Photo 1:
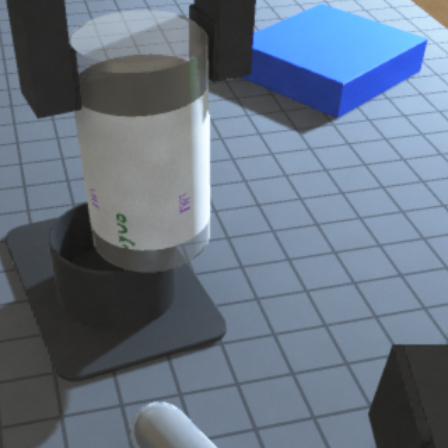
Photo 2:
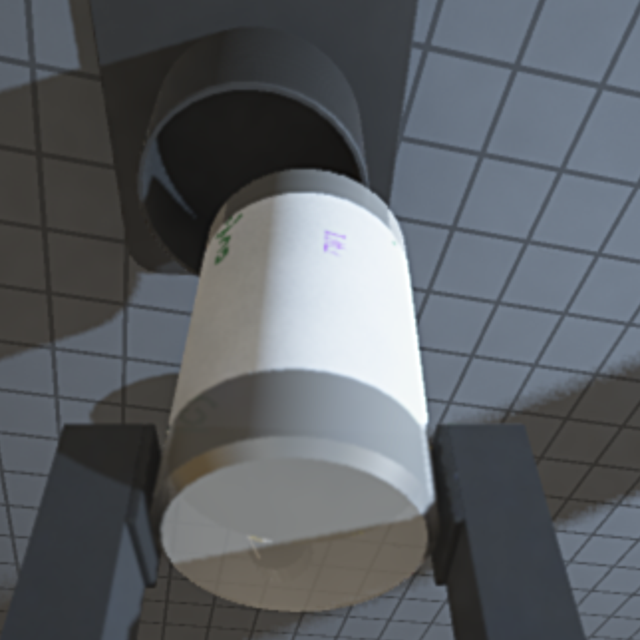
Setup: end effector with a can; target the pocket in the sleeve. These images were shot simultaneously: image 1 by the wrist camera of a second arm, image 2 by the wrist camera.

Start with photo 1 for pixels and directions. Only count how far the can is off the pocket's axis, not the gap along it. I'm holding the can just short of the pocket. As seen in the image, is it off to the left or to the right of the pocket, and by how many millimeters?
To the right, 15 mm
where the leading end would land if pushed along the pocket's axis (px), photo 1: (152, 243)
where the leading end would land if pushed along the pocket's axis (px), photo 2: (306, 251)
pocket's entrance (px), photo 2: (253, 200)
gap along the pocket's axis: 2 mm
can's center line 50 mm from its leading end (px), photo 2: (300, 414)
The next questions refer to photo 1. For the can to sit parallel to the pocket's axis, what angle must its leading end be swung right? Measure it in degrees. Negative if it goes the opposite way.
-2
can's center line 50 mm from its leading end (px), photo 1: (142, 118)
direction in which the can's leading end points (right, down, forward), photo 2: [0.01, -0.72, 0.70]
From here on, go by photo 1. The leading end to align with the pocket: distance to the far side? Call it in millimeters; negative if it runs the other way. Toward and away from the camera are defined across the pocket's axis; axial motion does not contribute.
8
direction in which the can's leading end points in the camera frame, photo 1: [0.04, 0.71, 0.70]
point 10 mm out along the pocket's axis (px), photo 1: (110, 211)
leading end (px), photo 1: (152, 238)
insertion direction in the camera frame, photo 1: [0.00, 0.71, 0.70]
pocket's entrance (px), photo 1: (112, 232)
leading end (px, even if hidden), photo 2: (306, 257)
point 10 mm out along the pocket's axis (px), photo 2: (251, 225)
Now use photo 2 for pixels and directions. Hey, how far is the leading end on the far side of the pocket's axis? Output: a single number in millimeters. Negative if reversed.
12
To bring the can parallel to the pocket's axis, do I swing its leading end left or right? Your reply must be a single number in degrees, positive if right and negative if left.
-2
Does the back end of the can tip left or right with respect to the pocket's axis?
left
